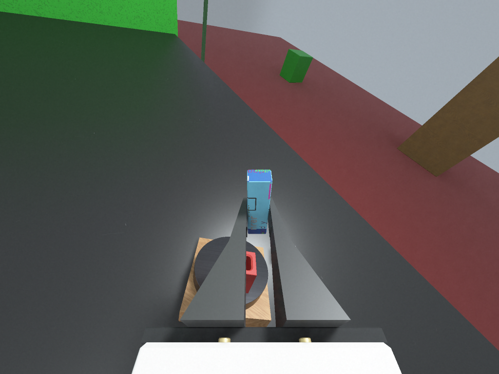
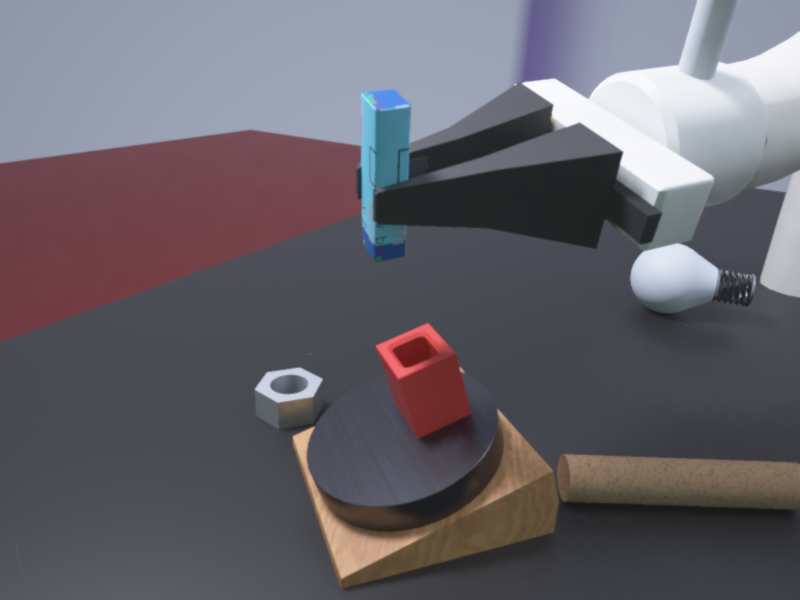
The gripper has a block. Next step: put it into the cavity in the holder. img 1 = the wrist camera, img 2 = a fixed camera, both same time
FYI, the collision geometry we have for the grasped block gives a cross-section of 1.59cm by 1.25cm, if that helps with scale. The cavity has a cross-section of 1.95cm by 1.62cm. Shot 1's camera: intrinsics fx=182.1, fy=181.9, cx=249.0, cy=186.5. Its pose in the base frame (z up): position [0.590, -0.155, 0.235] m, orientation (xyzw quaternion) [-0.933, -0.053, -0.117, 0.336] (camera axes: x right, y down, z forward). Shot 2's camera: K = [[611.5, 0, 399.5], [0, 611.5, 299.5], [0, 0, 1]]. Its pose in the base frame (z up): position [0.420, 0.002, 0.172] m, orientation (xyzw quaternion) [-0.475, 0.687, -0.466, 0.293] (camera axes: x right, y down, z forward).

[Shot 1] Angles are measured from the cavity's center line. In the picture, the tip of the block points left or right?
right
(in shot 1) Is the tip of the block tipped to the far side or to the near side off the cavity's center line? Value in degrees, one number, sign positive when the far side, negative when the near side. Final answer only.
16
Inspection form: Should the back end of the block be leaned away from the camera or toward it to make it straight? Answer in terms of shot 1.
The back end should be leaned 16° away from the camera.
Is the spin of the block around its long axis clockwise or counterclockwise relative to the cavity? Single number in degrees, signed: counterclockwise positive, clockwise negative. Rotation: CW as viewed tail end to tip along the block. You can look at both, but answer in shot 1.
0
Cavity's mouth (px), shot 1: (242, 261)
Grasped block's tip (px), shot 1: (256, 227)
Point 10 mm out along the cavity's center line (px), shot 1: (244, 254)
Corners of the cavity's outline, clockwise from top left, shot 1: (232, 253), (251, 255), (251, 269), (232, 267)
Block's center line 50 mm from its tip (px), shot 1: (258, 186)
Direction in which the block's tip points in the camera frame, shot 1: [0.00, 0.72, 0.69]
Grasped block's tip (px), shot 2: (383, 248)
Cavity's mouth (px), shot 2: (414, 349)
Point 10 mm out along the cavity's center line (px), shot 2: (408, 329)
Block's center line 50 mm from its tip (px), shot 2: (385, 127)
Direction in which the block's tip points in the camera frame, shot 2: [-0.03, 0.77, 0.63]
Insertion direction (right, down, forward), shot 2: [0.25, 0.84, 0.48]
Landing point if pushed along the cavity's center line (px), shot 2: (412, 347)
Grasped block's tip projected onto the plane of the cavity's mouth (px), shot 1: (243, 261)
